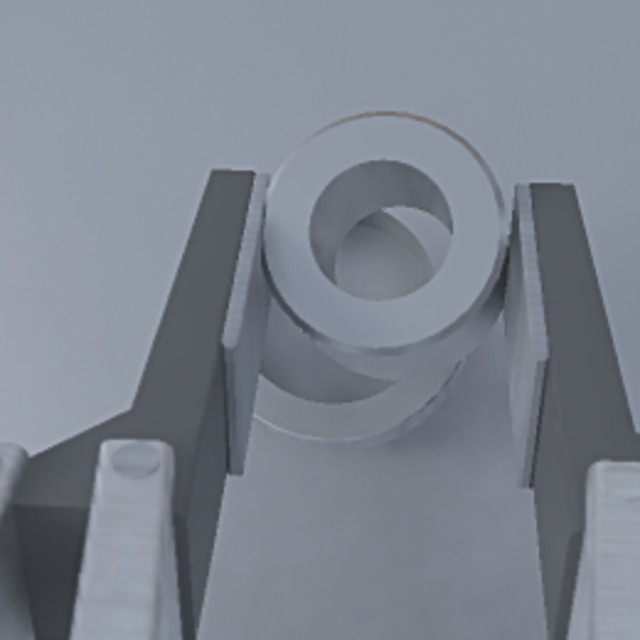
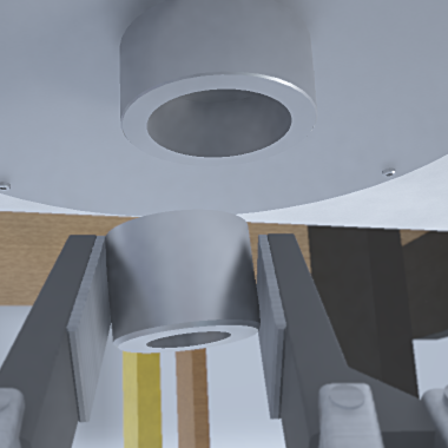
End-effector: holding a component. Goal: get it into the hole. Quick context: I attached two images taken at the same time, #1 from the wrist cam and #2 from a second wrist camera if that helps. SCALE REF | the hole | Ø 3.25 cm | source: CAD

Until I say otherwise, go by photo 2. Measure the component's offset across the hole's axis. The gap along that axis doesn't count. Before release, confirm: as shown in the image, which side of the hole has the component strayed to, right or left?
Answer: Left
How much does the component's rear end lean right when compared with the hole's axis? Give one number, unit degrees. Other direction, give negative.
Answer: 4.5
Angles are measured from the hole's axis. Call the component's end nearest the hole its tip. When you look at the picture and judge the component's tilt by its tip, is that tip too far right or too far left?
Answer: The tip is too far left.
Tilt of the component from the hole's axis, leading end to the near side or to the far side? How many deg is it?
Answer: far side, 0.4 degrees
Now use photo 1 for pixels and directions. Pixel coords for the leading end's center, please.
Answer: (398, 268)
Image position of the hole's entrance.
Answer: (334, 300)
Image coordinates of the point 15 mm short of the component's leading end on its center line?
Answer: (387, 244)
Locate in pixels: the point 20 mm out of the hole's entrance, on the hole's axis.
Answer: (326, 273)
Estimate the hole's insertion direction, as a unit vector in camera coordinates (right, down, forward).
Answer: [0.04, 0.23, 0.97]
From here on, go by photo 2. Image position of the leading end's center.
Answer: (176, 235)
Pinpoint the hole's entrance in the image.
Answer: (219, 126)
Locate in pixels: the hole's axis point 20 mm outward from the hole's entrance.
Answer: (223, 211)
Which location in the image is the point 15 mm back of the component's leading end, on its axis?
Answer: (184, 303)
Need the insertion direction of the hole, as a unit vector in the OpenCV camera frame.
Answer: [-0.05, -0.97, 0.23]
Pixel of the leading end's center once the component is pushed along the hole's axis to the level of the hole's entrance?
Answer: (173, 128)
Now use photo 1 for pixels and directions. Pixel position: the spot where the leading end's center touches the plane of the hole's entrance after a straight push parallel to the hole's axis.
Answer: (400, 302)
